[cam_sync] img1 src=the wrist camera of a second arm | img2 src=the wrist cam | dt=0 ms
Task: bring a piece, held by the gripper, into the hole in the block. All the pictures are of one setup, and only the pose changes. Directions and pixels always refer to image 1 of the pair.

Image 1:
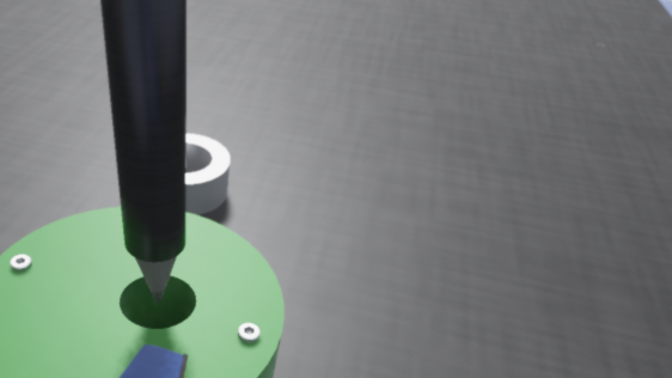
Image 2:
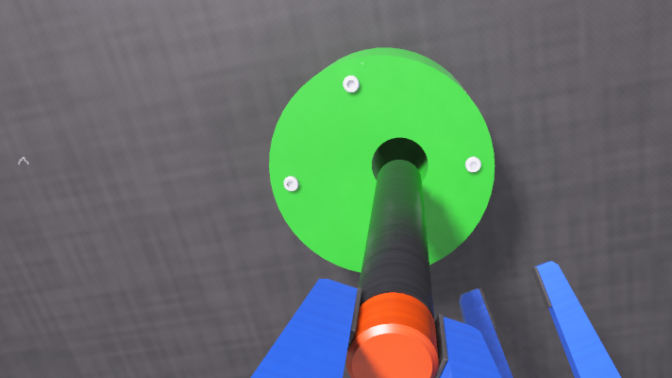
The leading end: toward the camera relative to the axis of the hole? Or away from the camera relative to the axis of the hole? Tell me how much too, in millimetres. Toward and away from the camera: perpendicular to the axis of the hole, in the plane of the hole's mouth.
0 mm

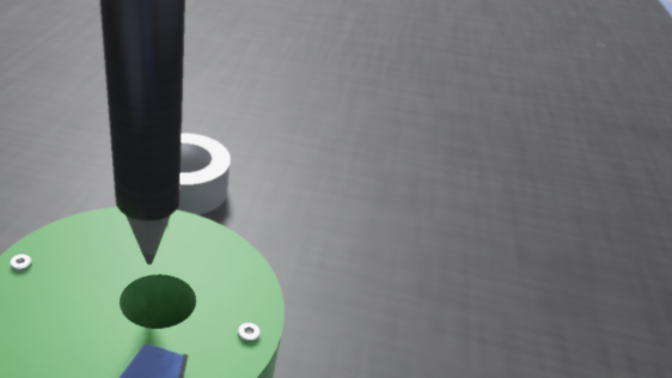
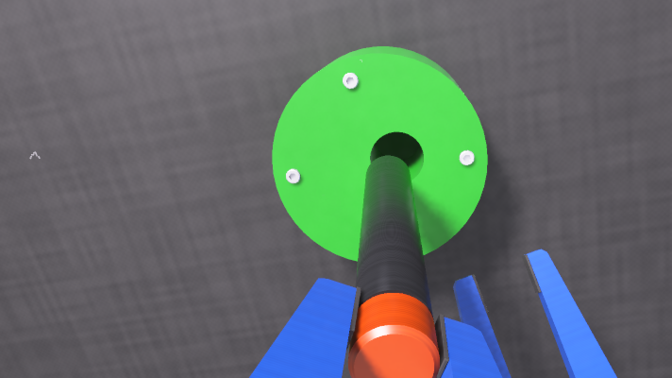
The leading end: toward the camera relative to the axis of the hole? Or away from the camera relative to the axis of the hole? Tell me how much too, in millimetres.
away, 3 mm
